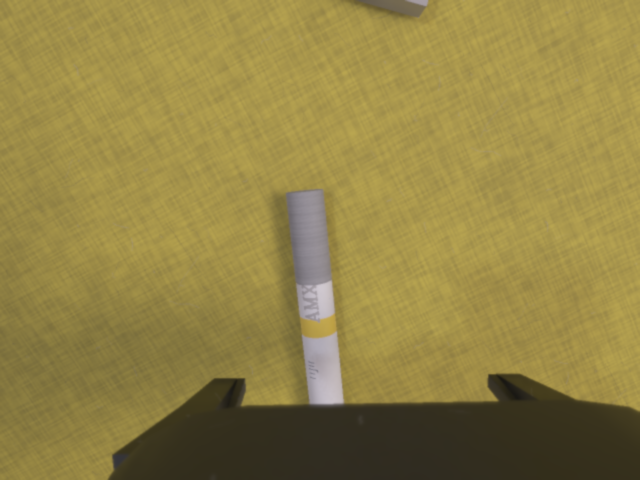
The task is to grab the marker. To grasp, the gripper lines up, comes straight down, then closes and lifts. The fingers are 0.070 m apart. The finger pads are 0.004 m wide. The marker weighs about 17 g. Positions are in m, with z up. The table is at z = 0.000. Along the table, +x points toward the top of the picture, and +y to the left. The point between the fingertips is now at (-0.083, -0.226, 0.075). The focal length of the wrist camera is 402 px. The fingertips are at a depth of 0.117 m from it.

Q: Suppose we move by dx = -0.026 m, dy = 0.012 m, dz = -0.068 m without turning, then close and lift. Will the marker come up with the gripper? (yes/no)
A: yes
